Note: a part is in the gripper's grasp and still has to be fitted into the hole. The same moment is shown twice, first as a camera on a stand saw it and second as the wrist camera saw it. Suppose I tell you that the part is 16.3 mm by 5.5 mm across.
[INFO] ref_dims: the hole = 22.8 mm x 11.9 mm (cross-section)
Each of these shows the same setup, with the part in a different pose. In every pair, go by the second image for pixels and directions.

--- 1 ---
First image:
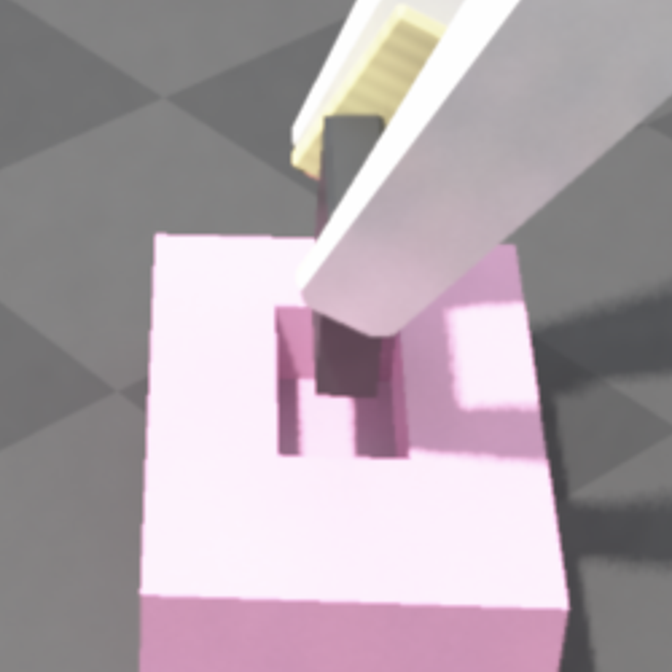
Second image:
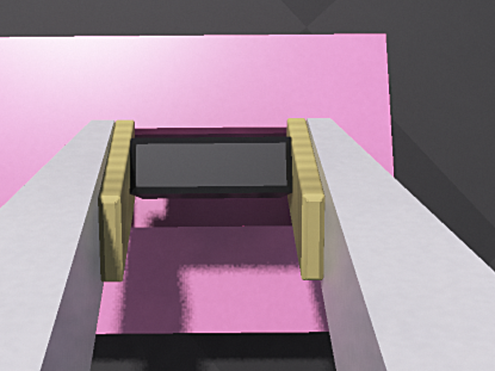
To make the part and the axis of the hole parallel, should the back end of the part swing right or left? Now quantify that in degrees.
0.0 degrees

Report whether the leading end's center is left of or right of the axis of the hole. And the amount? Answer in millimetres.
0 mm

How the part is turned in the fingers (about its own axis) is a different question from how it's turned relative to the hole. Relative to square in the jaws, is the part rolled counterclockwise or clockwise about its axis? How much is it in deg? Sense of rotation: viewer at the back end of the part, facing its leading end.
0.0 degrees

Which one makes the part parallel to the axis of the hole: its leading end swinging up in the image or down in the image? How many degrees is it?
0.0 degrees

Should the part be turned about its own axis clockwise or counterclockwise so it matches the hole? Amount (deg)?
0.0 degrees
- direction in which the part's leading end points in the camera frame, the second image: [0.00, 0.27, 0.96]

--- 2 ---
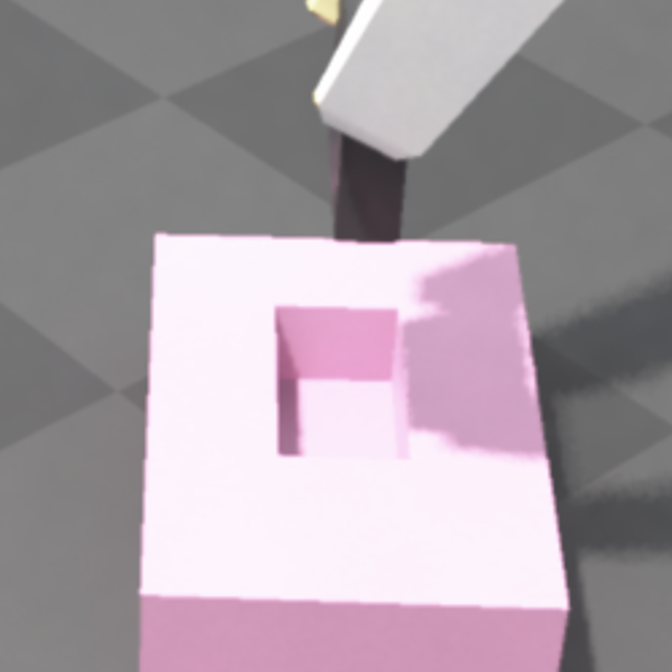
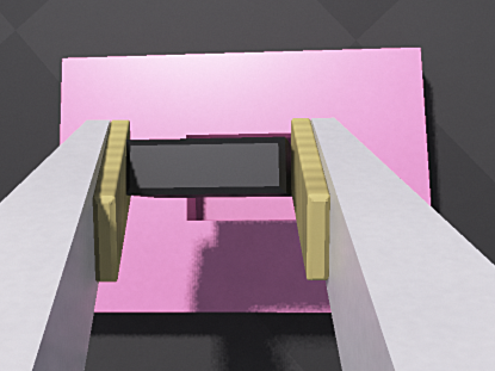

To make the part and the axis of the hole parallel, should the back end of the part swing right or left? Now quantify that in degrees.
left, 0.2 degrees

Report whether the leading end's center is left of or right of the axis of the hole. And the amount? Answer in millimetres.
left, 3 mm

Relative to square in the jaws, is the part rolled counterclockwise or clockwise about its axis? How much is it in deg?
0.0 degrees

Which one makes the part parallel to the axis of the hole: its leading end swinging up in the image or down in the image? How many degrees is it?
up, 0.1 degrees

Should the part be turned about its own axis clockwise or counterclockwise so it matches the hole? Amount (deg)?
0.0 degrees
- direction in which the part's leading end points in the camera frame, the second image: [0.13, 0.26, 0.96]

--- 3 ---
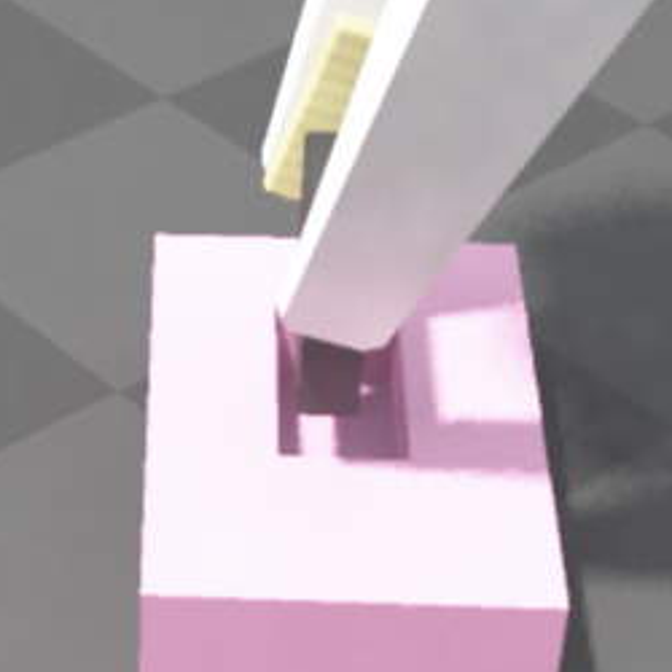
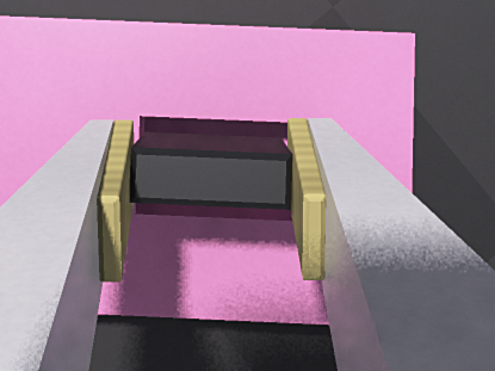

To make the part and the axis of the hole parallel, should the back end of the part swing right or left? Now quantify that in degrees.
right, 0.1 degrees

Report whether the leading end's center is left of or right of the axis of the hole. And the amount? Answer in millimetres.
left, 2 mm

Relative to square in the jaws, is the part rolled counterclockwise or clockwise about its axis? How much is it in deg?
clockwise, 2.9 degrees

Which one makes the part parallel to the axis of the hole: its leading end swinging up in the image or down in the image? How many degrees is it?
up, 0.2 degrees

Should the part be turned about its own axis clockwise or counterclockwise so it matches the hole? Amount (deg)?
0.0 degrees
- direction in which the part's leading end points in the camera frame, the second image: [0.01, 0.11, 0.99]

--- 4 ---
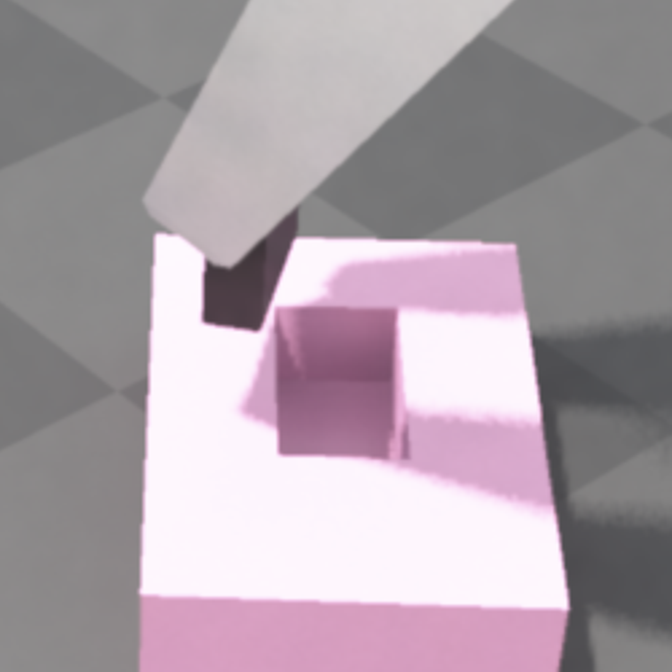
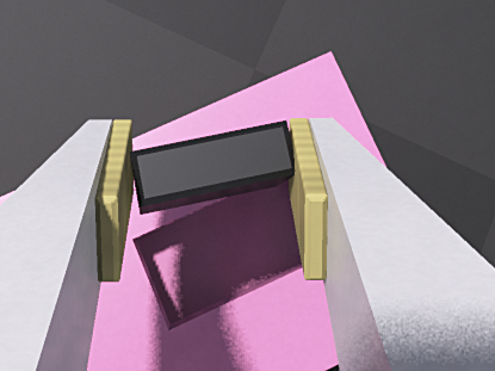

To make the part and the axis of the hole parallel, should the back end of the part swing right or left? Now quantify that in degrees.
left, 2.5 degrees

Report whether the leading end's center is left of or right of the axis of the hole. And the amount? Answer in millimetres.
left, 4 mm

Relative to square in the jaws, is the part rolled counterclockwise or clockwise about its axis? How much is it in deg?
counterclockwise, 11.1 degrees

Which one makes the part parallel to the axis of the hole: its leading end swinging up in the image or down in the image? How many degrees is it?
up, 1.2 degrees

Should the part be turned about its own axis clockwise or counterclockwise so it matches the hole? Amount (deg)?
counterclockwise, 12.2 degrees
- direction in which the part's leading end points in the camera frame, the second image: [-0.06, 0.30, 0.95]

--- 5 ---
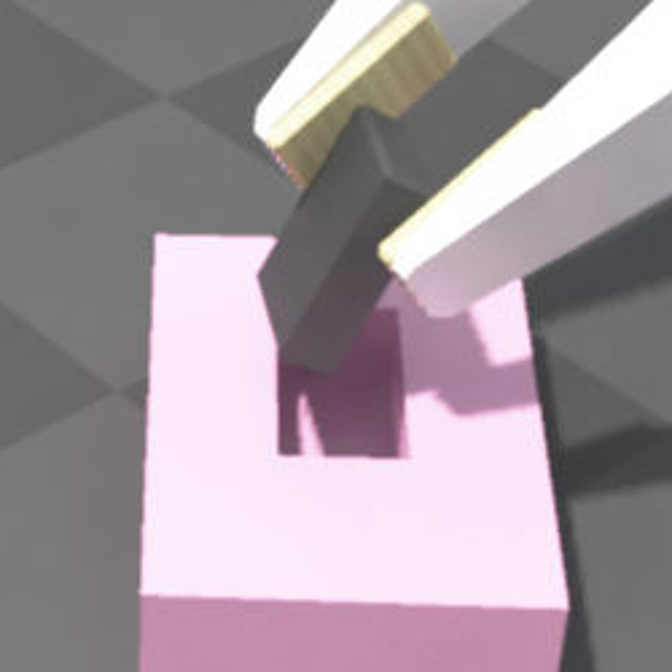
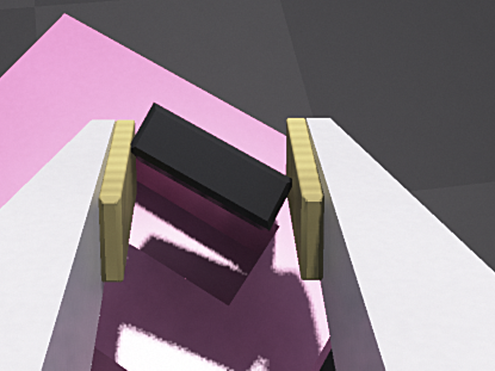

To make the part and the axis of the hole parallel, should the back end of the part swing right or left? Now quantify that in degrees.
right, 1.2 degrees

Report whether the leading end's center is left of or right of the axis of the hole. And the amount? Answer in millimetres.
right, 4 mm

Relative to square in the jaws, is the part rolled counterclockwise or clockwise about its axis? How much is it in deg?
clockwise, 29.3 degrees

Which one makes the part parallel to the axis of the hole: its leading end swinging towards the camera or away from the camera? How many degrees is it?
towards, 29.1 degrees

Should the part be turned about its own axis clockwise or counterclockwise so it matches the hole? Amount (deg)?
clockwise, 4.3 degrees
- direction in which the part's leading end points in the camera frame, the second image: [0.00, 0.27, 0.96]

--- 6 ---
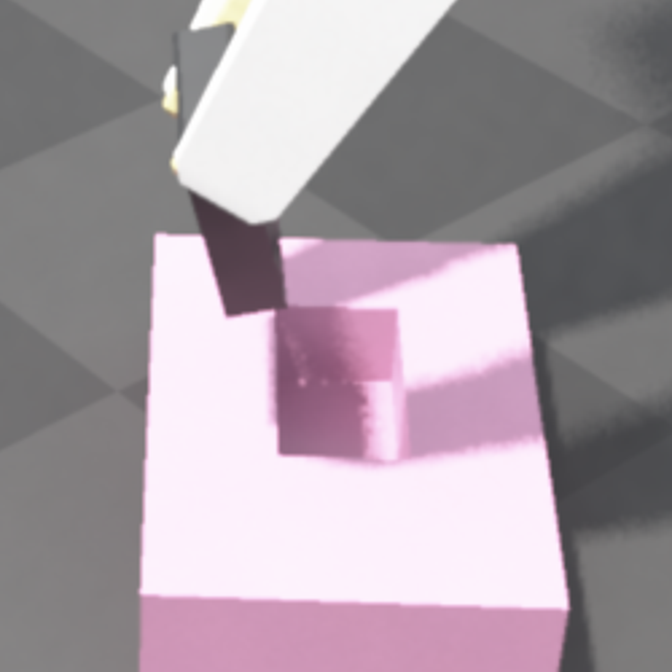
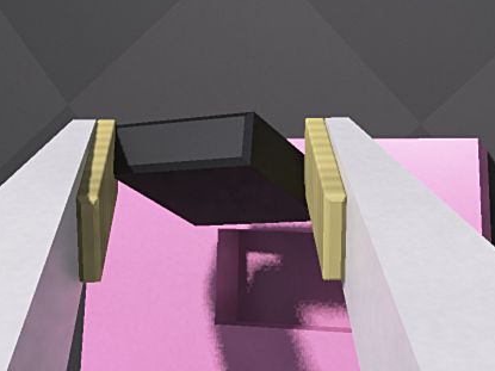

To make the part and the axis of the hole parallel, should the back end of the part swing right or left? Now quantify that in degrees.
right, 8.3 degrees

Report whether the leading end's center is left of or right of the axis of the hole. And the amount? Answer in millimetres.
left, 1 mm

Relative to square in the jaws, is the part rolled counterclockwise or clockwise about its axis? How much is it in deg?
clockwise, 6.6 degrees

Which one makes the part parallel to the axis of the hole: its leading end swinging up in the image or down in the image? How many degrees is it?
up, 13.6 degrees

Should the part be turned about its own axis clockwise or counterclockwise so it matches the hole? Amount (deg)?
clockwise, 2.3 degrees
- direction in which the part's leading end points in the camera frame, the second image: [0.46, 0.49, 0.74]
